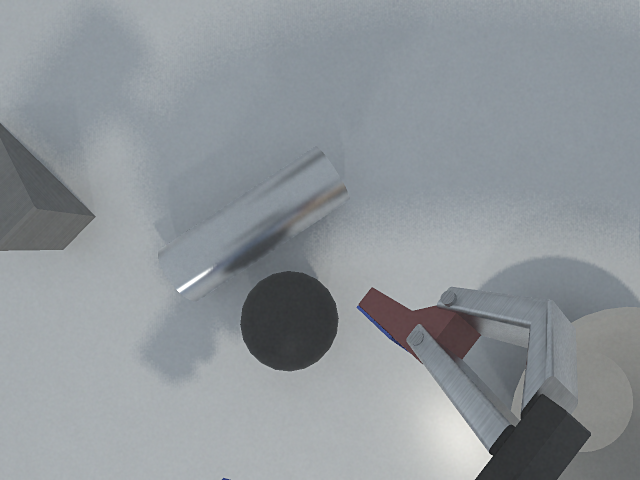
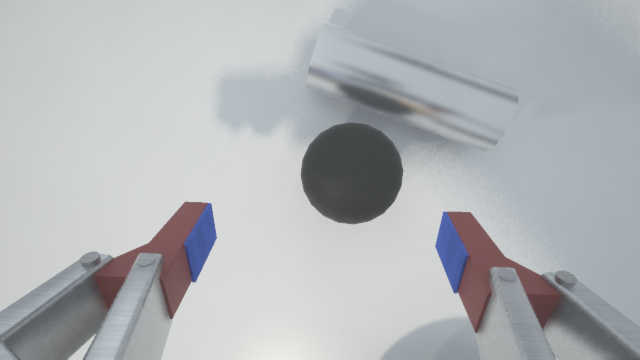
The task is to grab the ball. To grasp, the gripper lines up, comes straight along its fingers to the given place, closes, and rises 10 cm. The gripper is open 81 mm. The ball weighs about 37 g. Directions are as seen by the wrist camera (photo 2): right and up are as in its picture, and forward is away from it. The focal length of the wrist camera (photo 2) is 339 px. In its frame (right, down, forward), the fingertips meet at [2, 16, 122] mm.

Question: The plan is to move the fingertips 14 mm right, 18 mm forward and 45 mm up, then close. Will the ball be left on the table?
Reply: Yes.

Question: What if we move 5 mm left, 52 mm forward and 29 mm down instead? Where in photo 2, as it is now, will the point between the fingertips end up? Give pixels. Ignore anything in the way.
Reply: [314, 268]

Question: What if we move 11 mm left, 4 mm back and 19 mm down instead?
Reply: [293, 281]
